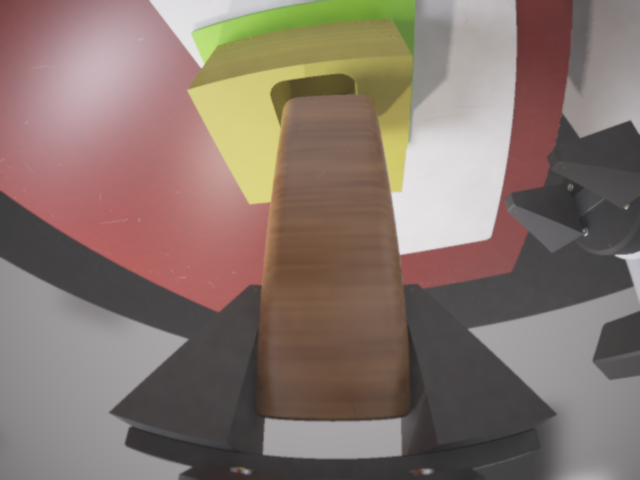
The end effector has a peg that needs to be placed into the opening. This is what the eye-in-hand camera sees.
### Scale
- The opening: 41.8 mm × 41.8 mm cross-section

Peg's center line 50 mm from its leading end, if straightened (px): (331, 219)
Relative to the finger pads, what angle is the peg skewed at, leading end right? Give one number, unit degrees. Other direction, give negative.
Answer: -0.5
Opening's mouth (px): (317, 111)
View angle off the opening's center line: 35.8°
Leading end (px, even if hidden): (330, 129)
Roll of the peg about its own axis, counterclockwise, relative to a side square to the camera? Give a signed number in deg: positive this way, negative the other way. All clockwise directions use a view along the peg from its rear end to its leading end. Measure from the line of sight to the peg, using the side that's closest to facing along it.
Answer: 1.7
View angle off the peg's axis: 40.8°
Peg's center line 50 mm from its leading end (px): (332, 221)
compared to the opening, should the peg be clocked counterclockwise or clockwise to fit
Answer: counterclockwise
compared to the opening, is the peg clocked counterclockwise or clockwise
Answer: clockwise
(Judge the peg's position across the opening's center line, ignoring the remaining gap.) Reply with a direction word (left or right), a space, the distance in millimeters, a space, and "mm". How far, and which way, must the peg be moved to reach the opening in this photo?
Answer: left 6.7 mm
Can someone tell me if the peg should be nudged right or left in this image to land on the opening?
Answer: It should be nudged left.
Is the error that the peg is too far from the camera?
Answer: No
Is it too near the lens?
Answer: Yes
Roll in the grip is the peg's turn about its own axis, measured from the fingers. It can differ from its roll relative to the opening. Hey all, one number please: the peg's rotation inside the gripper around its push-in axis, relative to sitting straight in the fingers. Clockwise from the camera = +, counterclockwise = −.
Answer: -1.9°
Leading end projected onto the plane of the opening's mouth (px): (330, 110)
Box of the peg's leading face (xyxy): [283, 94, 374, 159]
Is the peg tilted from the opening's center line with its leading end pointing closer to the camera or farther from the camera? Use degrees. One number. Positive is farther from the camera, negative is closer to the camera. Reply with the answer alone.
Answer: -1.7
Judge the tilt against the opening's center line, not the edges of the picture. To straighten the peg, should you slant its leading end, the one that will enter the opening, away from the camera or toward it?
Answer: away
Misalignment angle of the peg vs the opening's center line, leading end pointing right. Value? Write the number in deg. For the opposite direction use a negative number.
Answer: -0.6
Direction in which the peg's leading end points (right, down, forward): [0.01, -0.88, 0.47]
